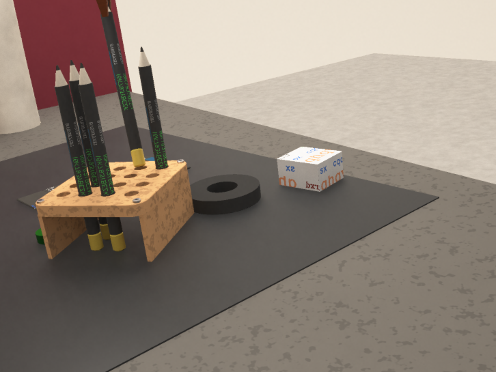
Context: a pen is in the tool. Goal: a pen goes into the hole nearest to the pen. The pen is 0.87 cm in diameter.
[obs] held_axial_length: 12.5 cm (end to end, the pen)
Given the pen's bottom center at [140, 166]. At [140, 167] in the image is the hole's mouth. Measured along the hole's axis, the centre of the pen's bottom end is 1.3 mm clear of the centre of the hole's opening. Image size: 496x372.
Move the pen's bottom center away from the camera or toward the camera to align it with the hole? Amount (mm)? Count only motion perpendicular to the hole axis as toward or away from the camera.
Can't tell exactly from this view: somewhere between 2.0 mm toward and 9.0 mm away. A closer look or another angle would help.
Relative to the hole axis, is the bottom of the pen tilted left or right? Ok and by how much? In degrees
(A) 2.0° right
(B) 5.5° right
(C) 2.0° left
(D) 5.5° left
A
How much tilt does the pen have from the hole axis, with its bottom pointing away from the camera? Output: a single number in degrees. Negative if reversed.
-20.3
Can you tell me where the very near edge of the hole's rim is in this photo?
[141, 169]
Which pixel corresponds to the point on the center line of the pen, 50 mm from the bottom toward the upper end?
[125, 98]
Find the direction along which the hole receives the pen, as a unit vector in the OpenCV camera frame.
[0.13, 0.93, 0.34]
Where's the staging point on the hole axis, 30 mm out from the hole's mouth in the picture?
[133, 127]
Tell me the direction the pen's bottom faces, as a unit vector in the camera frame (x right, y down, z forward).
[0.22, 0.98, 0.00]
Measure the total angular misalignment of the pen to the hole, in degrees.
20.4°
